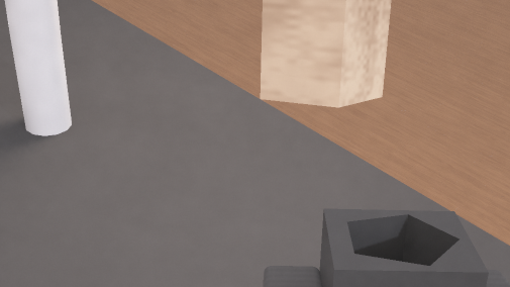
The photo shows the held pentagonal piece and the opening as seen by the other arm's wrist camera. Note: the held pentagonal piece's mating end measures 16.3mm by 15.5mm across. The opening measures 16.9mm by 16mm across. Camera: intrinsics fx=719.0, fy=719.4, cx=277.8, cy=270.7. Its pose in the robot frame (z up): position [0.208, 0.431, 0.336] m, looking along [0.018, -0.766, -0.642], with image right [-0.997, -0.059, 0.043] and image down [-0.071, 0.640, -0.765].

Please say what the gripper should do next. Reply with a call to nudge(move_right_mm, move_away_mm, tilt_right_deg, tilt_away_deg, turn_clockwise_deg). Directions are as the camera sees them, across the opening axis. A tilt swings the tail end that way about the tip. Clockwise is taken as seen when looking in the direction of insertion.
nudge(13.1, 3.2, 0, -5, -3)

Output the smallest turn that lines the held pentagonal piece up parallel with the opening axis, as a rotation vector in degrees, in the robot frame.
[-5, 0, 0]

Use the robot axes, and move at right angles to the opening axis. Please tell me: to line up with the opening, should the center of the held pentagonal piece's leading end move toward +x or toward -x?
-x

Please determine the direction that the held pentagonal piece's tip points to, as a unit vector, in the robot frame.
[-0.02, 0.27, -0.96]

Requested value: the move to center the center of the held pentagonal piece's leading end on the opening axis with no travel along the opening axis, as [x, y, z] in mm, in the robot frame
[-13.4, -2.2, -0.1]
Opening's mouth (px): x=399, y=238
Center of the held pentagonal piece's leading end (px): x=316, y=94
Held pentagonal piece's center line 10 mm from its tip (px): x=320, y=12
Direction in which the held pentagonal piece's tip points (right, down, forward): [-0.04, 0.91, 0.41]
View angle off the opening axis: 64 degrees

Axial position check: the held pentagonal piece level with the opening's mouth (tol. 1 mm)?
No
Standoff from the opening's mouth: 21.1 mm
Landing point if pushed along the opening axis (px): x=307, y=240
